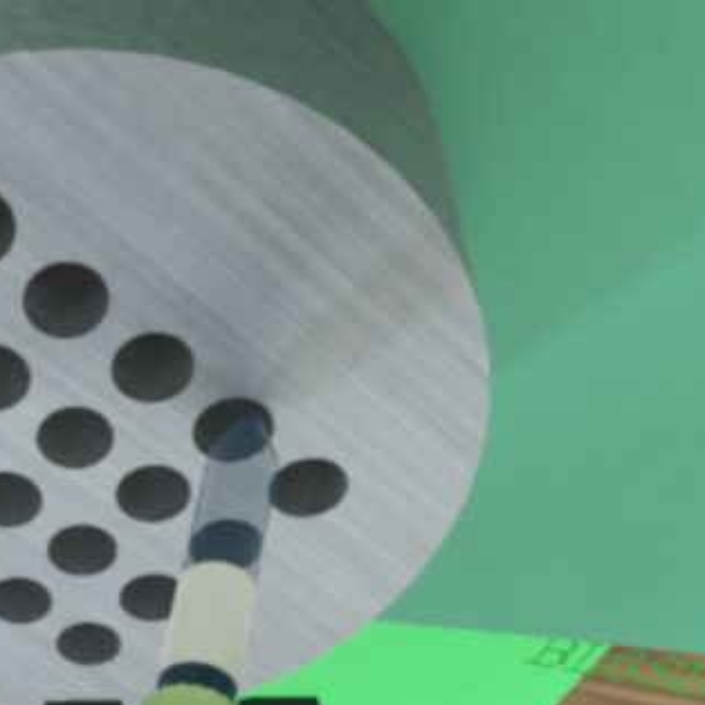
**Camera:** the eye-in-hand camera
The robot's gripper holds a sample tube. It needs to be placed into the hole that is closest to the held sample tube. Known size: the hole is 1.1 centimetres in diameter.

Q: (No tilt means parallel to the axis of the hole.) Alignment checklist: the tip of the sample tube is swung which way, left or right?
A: right

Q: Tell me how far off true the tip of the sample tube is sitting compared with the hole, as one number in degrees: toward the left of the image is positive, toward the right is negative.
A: -9.1°

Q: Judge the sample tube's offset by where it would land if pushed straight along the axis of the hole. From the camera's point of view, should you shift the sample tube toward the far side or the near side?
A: The far side

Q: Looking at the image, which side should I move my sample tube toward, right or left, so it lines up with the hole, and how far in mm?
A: Left, 2 mm

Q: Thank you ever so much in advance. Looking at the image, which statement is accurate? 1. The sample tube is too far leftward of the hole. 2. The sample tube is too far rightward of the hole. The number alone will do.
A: 2
